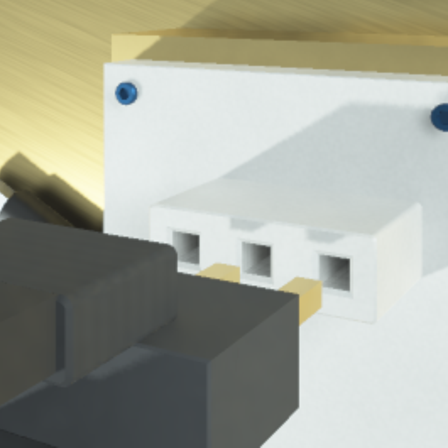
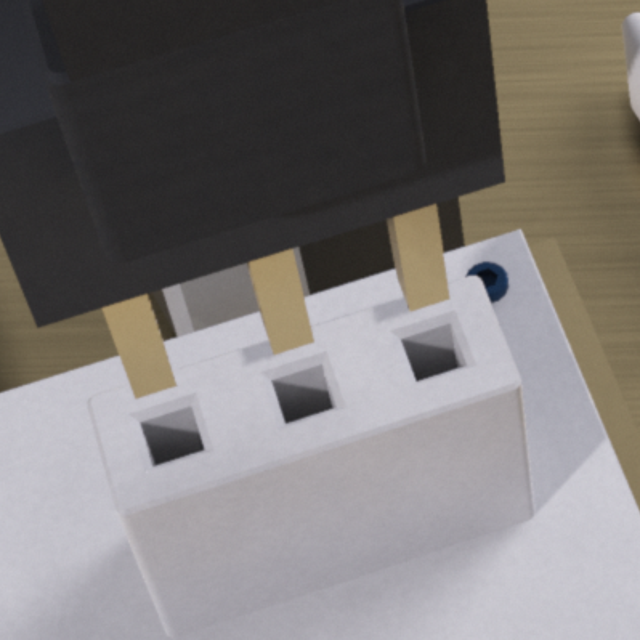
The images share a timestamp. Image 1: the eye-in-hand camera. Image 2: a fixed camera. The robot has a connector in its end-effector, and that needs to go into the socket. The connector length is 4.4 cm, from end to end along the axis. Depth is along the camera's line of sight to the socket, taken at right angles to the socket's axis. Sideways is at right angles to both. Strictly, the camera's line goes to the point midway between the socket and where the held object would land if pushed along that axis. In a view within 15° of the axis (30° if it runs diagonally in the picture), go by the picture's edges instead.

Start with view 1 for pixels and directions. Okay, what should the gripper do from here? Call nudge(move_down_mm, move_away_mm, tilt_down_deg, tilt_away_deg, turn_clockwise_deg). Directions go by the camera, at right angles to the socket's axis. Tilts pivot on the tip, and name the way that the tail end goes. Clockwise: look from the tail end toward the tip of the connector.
nudge(0.0, 0.0, 0, 0, 0)
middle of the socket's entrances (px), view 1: (254, 260)
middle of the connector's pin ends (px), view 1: (227, 277)
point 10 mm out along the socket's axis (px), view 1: (226, 277)
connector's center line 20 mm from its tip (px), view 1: (160, 317)
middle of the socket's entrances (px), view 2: (302, 389)
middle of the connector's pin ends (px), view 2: (288, 331)
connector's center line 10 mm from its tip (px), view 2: (272, 266)
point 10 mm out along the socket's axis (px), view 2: (287, 329)
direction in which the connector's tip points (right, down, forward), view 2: [0.06, 0.58, 0.81]
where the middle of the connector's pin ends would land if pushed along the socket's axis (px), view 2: (303, 389)
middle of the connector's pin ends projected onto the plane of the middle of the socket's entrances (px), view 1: (254, 260)
